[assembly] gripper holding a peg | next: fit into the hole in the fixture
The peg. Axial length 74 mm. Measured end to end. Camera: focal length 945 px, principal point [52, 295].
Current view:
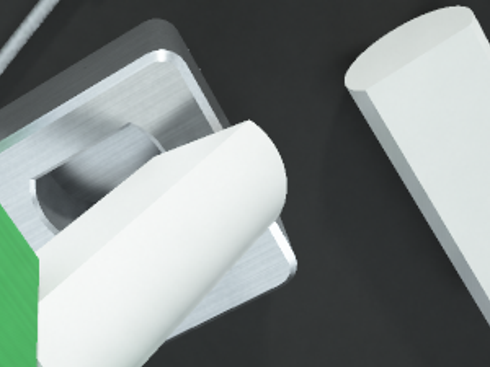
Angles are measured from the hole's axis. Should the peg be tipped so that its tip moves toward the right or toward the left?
Its tip should move toward the left.

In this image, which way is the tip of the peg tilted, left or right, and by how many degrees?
Right, 31 degrees

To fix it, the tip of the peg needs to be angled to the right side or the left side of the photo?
It needs to be angled to the left side.

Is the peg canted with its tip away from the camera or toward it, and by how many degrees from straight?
Tip toward the camera, 2°

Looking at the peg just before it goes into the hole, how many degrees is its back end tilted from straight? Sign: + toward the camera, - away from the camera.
-2°

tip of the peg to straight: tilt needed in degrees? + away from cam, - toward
+2°

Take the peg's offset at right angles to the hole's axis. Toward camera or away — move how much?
5.2 mm away from the camera.

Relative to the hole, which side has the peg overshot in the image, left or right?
Right

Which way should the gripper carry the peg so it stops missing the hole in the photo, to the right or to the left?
It should carry it to the left.
